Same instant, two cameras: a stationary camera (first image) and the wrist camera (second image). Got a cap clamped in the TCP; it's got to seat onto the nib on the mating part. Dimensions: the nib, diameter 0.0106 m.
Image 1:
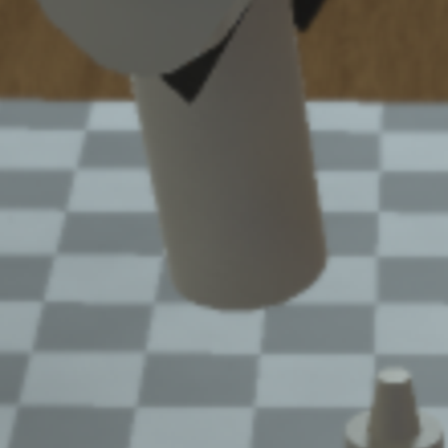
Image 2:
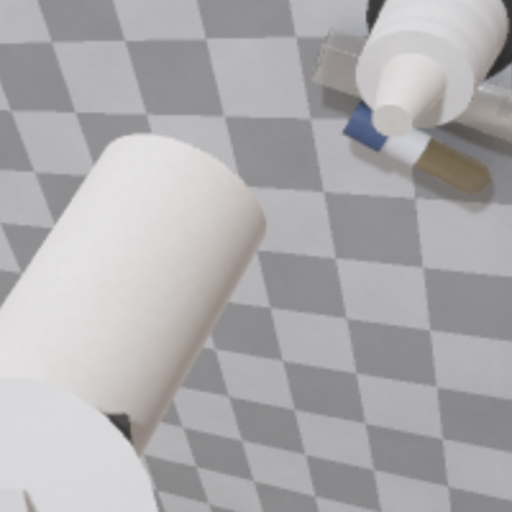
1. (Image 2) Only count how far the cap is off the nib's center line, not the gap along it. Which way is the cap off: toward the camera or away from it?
Away from the camera, 7 mm.
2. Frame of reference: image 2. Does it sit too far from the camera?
Yes.
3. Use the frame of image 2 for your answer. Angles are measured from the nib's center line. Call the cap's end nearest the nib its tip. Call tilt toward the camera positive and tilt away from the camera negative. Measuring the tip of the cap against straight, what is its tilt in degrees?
+12°
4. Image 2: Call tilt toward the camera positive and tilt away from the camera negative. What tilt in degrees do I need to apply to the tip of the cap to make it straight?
-12°
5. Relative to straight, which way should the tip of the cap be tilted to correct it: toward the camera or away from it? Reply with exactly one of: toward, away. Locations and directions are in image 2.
away
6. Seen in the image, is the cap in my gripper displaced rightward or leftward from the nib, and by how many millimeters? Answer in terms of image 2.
Leftward, 11 mm
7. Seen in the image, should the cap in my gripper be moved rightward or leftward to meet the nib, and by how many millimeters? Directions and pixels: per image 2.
Rightward, 11 mm
